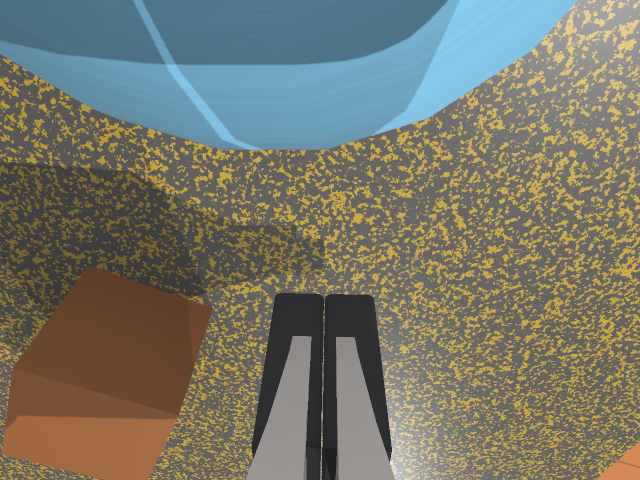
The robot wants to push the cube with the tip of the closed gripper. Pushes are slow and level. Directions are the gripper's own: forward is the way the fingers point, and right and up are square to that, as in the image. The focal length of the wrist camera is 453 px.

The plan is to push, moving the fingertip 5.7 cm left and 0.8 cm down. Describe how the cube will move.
It slides, and turns counterclockwise by about 25° (seen from above).

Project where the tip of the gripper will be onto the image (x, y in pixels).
[62, 332]

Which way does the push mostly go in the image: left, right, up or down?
left

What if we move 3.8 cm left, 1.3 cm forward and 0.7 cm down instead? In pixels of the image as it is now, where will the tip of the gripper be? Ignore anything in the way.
[168, 291]

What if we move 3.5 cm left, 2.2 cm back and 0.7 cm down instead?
[125, 423]

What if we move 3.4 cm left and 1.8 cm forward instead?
[184, 258]
